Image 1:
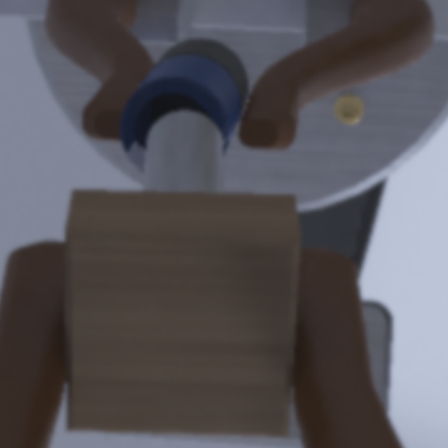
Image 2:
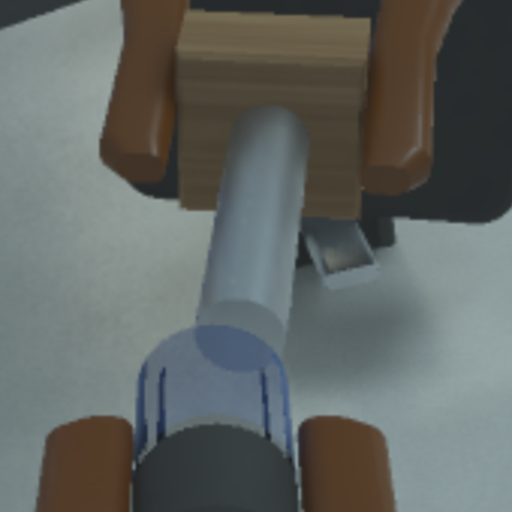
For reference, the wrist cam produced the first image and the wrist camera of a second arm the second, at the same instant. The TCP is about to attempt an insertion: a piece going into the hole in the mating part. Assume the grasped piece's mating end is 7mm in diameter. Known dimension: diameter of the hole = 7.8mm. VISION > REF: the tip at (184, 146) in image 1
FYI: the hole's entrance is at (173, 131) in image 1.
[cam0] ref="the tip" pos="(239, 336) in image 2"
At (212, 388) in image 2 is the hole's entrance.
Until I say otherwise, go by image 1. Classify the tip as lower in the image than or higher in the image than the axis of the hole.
Higher
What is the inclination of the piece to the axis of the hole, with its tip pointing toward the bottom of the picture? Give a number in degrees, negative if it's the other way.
-9
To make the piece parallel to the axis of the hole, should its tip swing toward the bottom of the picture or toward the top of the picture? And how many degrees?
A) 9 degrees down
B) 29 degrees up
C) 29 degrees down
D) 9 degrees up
A
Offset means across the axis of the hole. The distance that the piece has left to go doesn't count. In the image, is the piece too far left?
No
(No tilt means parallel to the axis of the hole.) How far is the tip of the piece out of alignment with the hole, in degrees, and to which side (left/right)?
6 degrees, left
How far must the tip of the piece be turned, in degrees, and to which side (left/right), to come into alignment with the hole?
6 degrees, right
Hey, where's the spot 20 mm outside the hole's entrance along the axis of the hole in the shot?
(143, 184)
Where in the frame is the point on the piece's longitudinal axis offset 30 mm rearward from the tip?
(180, 298)
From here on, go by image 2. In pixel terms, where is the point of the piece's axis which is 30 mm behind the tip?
(271, 129)
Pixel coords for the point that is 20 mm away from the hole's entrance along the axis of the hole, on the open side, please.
(209, 261)
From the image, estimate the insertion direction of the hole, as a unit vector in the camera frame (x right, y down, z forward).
[0.01, 0.50, -0.87]
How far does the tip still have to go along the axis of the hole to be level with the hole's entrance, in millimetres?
9 mm
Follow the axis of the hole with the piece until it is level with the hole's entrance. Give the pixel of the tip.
(243, 397)
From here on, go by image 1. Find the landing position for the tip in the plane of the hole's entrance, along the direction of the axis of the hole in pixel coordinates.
(196, 125)
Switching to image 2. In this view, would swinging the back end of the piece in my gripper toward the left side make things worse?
No
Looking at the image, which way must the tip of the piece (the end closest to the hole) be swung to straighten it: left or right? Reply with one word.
right
